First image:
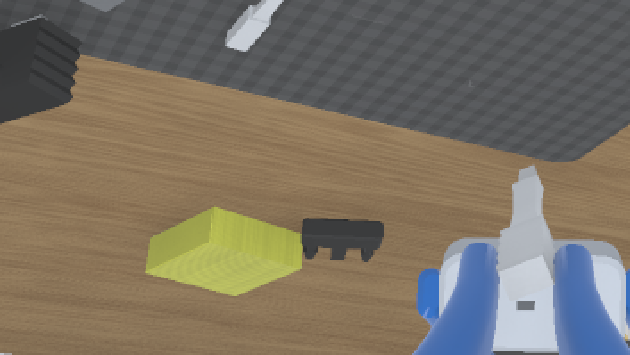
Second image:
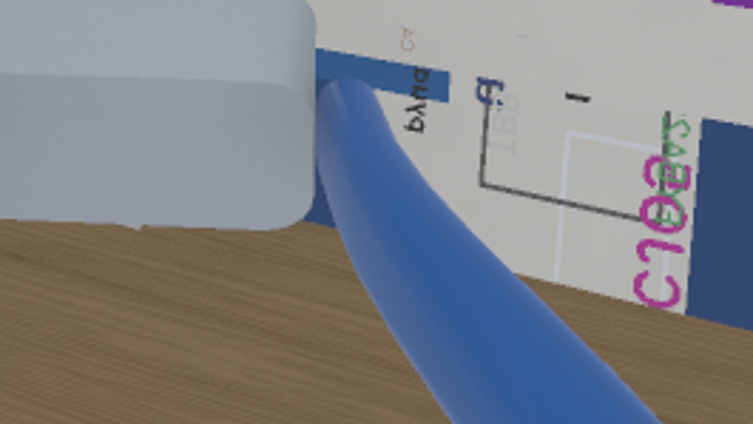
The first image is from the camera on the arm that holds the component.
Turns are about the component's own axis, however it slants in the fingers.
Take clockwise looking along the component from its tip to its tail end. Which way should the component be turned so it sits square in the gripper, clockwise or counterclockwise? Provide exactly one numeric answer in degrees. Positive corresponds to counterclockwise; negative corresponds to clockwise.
23.1

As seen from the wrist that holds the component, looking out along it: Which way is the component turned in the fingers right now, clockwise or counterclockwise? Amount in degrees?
Counterclockwise, 23.1°

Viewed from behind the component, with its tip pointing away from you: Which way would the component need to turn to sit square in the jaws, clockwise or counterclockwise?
Clockwise

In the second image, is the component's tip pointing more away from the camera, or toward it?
Toward

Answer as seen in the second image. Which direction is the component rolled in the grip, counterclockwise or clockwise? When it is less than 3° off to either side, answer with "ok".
Clockwise
